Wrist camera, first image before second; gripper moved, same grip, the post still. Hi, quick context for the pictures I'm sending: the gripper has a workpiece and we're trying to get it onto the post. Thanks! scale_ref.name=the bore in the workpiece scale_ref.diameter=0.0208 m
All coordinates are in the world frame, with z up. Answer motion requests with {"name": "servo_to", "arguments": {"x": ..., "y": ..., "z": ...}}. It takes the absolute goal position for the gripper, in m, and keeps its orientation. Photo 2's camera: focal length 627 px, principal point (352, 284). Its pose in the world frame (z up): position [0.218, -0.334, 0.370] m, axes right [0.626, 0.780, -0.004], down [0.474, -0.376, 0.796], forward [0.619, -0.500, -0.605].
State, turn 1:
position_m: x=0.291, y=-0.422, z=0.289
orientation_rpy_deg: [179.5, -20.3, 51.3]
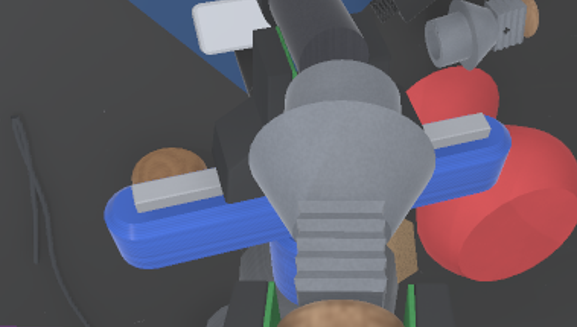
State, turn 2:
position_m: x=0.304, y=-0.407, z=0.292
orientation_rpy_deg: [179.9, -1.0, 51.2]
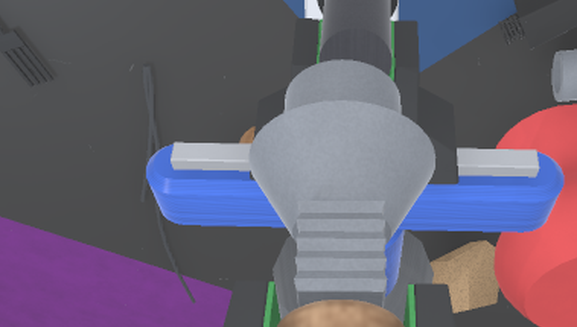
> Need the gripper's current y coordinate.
-0.407

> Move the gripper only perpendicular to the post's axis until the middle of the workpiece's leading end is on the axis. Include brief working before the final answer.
Now at x=0.304, y=-0.407, z=0.292
Move by x=0.001, y=0.003, z=0.000
x: 0.304 + 0.001 = 0.305
y: -0.407 + 0.003 = -0.404
z: 0.292 + 0.000 = 0.292
=> {"name": "servo_to", "arguments": {"x": 0.305, "y": -0.404, "z": 0.292}}
